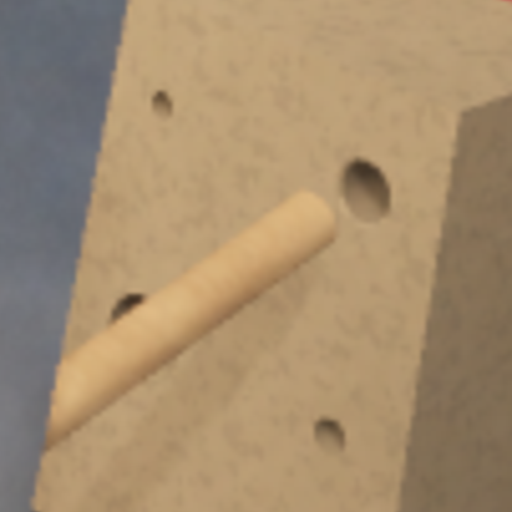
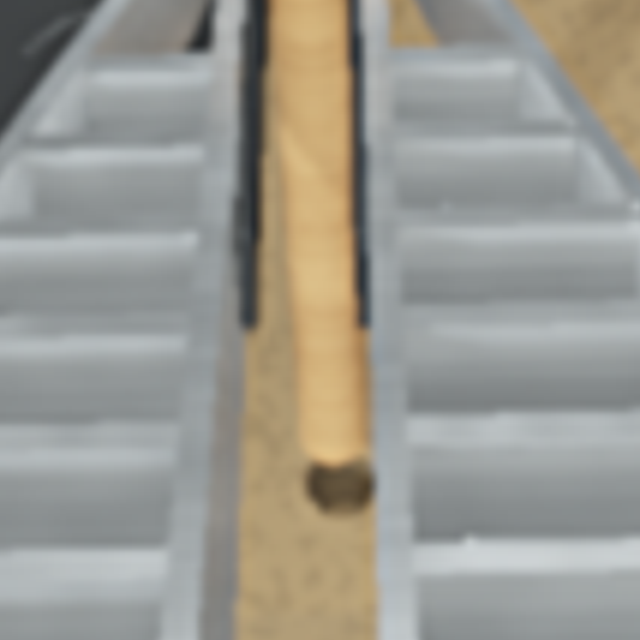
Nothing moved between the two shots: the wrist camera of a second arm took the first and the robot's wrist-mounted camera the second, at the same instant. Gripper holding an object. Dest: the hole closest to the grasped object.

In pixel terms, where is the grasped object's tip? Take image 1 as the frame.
(314, 218)
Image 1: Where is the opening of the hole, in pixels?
(363, 193)
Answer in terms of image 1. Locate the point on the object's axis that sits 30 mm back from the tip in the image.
(80, 386)
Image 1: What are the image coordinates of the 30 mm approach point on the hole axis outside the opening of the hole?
(139, 277)
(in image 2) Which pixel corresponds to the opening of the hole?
(340, 479)
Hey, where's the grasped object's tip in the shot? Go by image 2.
(334, 435)
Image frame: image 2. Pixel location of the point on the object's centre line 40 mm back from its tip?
(312, 48)
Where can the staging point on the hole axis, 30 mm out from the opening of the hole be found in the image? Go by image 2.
(321, 302)
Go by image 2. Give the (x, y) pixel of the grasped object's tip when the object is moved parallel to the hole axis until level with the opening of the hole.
(338, 473)
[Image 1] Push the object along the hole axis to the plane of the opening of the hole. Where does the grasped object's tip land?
(363, 199)
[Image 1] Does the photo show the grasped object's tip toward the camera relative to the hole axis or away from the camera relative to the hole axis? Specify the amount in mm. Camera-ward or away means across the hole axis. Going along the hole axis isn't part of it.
away, 0.2 mm
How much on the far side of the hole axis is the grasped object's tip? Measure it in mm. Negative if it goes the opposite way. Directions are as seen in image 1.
+0.2
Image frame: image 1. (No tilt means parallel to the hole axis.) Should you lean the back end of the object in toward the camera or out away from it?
toward
